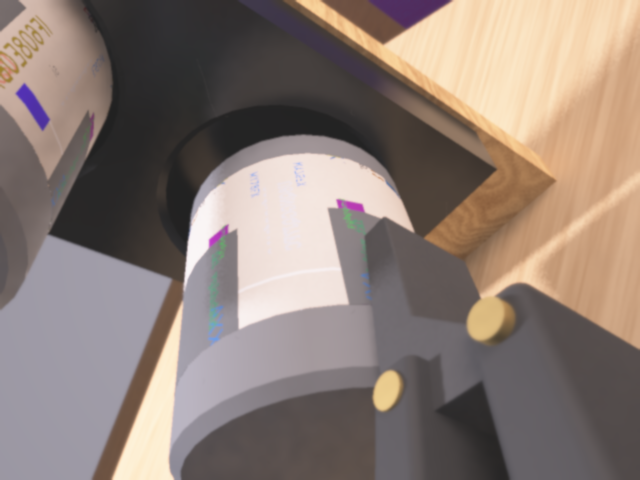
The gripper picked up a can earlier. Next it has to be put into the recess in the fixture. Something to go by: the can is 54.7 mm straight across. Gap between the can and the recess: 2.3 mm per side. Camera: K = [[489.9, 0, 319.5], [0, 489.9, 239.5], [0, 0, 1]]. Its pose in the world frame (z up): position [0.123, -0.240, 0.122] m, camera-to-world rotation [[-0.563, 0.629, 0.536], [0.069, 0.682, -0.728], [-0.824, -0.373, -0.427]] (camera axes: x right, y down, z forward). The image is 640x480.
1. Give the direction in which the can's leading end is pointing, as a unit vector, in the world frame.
[0.04, -1.00, 0.05]

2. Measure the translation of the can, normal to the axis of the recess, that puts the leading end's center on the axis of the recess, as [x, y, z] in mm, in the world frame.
[2.7, 0.0, 4.5]

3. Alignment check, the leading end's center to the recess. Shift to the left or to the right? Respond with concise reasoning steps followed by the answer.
Leading end at x=297, y=221, recess at x=277, y=211
Gap along the axis ≈ 4.0 mm
Pushed straight in, it lands at x=296, y=212
Its miss has a component of 19.1 px to the right
Scale that way ≈ 3.68 px/mm
Offset = 19.1 / 3.68 = 5.2 mm
So: left

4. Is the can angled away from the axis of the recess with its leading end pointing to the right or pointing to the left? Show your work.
Leading end at x=297, y=221
50 mm back along its center line: x=322, y=389
If it were straight, that would be at x=306, y=391
The difference has a component of 15.9 px to the right
At about 5.19 px/mm, that's 15.9 / 5.19 = 3.1 mm
Its back end leans asin(3.1 / 50) = 4° that way, so its leading end points to the left
So: left

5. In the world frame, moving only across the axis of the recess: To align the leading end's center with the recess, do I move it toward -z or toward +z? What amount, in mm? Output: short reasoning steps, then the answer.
Move to the right ≈ -5.2 mm, along [-0.55, 0.00, -0.84]
Move away from the viewer ≈ -0.2 mm, along [0.84, 0.00, -0.55]
z: -5.2 × -0.84 + -0.2 × -0.55 = 4.5 mm
So: +z, 4.5 mm

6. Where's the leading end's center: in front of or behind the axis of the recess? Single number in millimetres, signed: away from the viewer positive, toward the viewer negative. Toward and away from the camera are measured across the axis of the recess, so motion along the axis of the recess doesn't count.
0.2
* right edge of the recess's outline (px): x=385, y=208
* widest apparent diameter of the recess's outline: 221 px
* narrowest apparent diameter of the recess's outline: 171 px
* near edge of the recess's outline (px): x=272, y=112
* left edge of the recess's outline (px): x=166, y=215
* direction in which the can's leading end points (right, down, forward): [-0.13, -0.68, 0.73]
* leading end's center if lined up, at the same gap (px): x=277, y=221
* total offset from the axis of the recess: 5.2 mm
